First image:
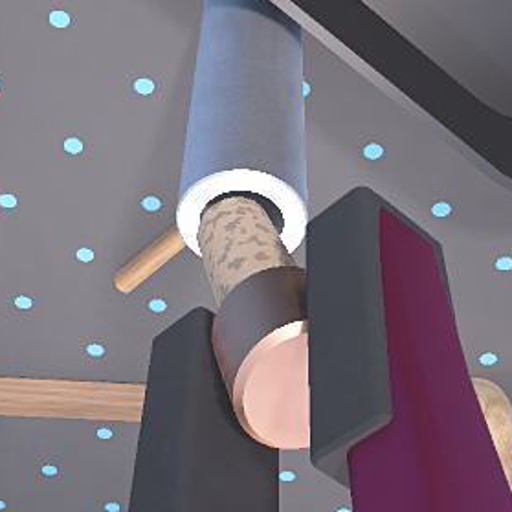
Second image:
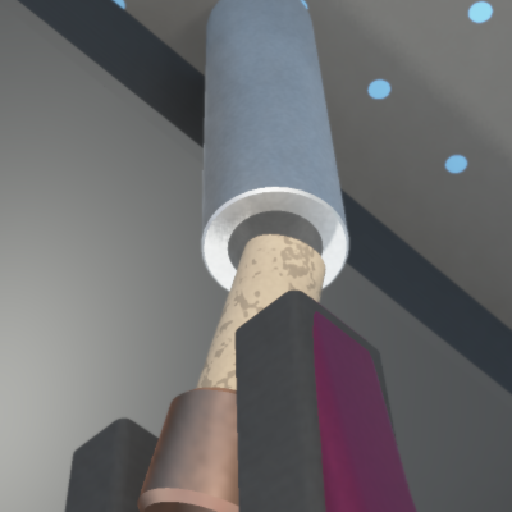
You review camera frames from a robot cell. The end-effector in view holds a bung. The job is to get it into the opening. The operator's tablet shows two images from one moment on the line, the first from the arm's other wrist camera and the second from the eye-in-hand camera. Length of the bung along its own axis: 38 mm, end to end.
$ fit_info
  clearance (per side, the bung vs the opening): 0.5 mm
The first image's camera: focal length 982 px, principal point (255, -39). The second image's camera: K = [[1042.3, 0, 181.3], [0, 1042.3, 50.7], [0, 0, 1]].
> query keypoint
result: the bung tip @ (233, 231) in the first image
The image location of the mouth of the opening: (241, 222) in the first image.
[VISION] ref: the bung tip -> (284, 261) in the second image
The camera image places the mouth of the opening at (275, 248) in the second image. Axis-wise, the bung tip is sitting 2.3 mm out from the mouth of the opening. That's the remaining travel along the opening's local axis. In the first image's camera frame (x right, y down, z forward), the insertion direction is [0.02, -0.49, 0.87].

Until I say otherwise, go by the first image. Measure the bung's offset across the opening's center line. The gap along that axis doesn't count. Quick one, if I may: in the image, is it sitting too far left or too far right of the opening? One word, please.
left

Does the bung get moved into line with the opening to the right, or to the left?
right

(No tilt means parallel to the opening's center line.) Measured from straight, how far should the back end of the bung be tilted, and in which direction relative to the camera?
16°, away from the camera

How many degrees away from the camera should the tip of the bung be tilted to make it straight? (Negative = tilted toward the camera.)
-16°

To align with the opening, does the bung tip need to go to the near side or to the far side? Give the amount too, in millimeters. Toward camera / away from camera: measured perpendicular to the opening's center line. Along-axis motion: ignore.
0 mm
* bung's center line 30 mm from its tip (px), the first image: (287, 349)
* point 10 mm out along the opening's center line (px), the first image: (239, 271)
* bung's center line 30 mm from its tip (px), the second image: (225, 469)
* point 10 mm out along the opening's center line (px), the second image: (278, 298)
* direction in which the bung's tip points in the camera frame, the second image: [0.30, -0.67, 0.68]
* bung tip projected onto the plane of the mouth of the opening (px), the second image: (283, 250)
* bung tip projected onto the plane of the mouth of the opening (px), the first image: (234, 221)

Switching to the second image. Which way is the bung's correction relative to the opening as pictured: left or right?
Left

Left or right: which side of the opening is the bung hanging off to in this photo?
right
